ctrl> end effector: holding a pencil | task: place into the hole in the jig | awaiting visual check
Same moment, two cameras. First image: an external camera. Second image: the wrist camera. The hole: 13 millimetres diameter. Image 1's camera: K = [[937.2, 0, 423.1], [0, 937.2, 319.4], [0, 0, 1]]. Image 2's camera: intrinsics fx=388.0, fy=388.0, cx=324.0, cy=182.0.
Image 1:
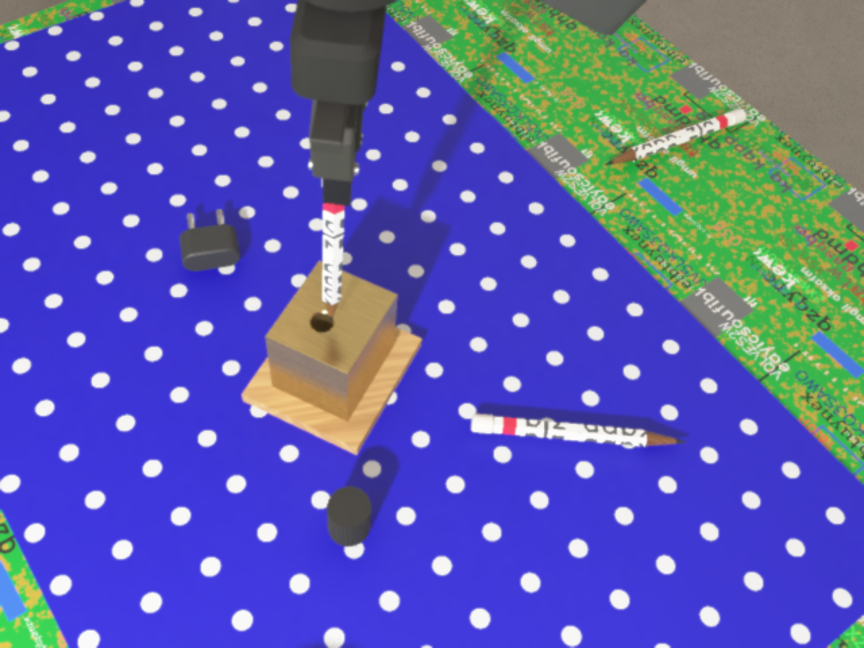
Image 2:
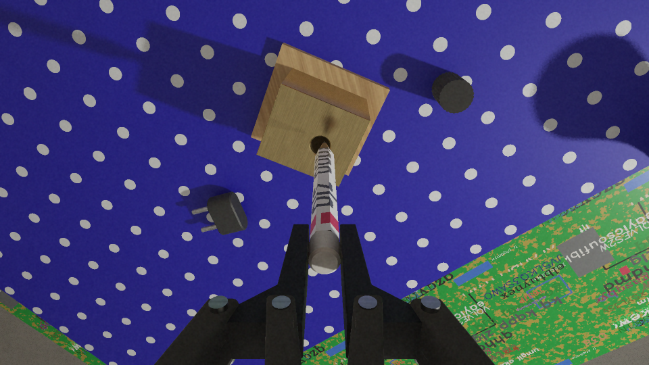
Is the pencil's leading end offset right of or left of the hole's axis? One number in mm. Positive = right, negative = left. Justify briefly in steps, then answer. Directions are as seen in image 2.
Leading end at (324, 142), hole at (320, 146)
Gap along the axis ≈ 7.2 mm
Pushed straight in, it lands at (325, 138)
Its miss has a component of 3.5 px right
Scale that way ≈ 1.56 px/mm
Offset = 3.5 / 1.56 = 2.2 mm
Answer: 2.2
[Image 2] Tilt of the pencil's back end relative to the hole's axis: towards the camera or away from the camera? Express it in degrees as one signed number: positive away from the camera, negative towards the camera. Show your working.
If it were straight, the pencil would be seen about 20° from end-on
It's seen about 18° from end-on
Its back end leans 20 - 18 = 2° towards the camera, so its leading end points away from the camera
Answer: -2
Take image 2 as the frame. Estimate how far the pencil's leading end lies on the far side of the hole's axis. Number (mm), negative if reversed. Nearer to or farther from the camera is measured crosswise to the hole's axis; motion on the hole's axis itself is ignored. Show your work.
Image 2: leading end at (324, 142), hole at (320, 146)
Image 1: leading end at (331, 320), hole at (322, 321)
Let g be the gap along the axis, d the offset away from image 2's camera, and s the offset to the right in image 2
s ≈ 2.3 mm
In image 2 it looks -3.0 mm out along the axis: 0.36 g + 0.93 d - 0.01 s = -3.0
In image 1 it looks 0.7 mm out along the axis: 0.56 g + 0.27 d - 0.78 s = 0.7
Solving: g = 7.4 mm, d = -6.1 mm
Answer: -6.1
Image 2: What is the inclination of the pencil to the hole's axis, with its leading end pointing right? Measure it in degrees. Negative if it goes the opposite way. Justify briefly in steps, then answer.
Leading end at (324, 142)
50 mm back along its center line: (324, 172)
If it were straight, that would be at (318, 176)
The difference has a component of 4.9 px right
At about 1.98 px/mm, that's 4.9 / 1.98 = 2.5 mm
Its back end leans asin(2.5 / 50) = 3° that way, so its leading end points left
Answer: -3
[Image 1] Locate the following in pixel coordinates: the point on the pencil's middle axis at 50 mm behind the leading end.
(332, 268)
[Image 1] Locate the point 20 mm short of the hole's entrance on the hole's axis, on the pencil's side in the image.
(321, 300)
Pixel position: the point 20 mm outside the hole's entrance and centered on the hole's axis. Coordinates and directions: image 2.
(317, 157)
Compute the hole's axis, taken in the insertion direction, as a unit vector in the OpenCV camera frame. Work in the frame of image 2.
[0.06, -0.44, 0.90]
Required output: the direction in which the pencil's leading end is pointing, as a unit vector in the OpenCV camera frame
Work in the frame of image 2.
[0.00, -0.41, 0.91]
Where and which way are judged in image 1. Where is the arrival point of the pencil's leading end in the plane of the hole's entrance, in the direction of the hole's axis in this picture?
(331, 327)
